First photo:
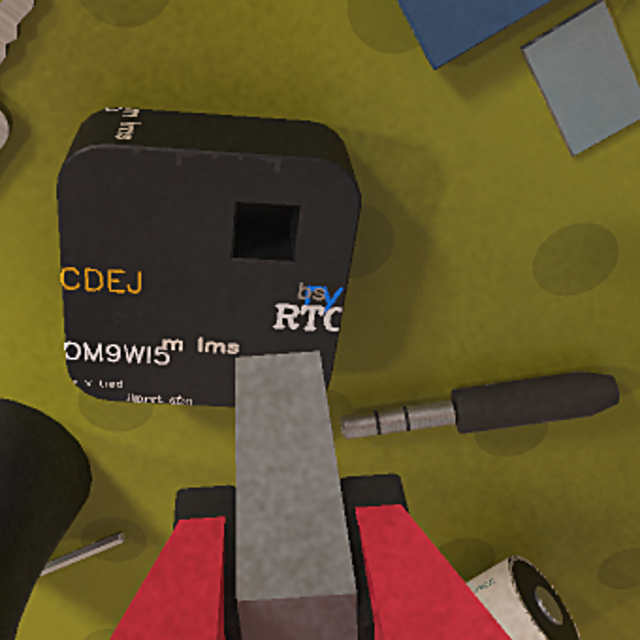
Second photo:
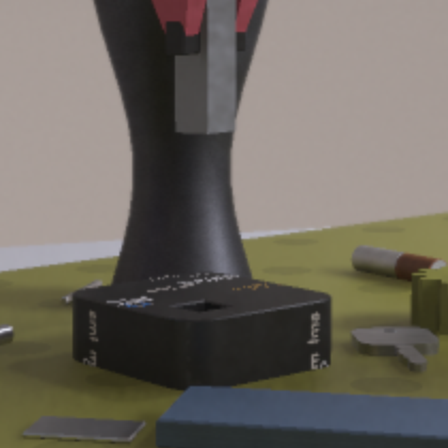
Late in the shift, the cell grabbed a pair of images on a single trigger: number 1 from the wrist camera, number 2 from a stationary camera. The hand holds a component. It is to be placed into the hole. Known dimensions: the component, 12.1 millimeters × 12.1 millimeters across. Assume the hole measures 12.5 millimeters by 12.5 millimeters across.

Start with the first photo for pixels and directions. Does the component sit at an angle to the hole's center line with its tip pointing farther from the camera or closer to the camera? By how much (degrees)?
0°

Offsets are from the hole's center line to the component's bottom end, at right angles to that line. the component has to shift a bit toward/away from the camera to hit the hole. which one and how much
away, 2 mm

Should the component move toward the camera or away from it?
away

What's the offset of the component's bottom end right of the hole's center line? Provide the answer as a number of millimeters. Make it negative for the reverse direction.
0

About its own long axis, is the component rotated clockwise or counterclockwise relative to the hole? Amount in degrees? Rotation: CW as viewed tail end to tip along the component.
Counterclockwise, 9°

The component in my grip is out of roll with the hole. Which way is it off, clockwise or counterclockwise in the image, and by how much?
Counterclockwise, by 9°.

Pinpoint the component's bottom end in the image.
(279, 386)

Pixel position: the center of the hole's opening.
(266, 234)

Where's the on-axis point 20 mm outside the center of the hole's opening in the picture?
(270, 286)

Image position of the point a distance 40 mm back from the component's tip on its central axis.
(299, 630)

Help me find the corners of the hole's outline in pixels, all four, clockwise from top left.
(237, 204), (300, 208), (293, 262), (233, 259)

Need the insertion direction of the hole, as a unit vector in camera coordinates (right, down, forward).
[-0.01, -0.55, 0.84]

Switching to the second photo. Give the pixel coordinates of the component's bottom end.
(205, 131)

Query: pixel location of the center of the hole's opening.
(202, 305)

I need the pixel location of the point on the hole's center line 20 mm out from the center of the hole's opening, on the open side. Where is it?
(201, 238)

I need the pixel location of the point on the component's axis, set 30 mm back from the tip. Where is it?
(205, 23)

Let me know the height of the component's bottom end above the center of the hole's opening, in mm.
51 mm

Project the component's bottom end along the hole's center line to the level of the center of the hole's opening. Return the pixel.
(206, 306)

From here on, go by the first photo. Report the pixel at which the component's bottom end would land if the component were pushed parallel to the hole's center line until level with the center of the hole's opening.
(267, 225)

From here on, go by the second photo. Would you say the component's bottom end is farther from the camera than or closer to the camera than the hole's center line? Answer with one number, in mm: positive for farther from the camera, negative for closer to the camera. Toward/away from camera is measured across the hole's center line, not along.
-1

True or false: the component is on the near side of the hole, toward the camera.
True
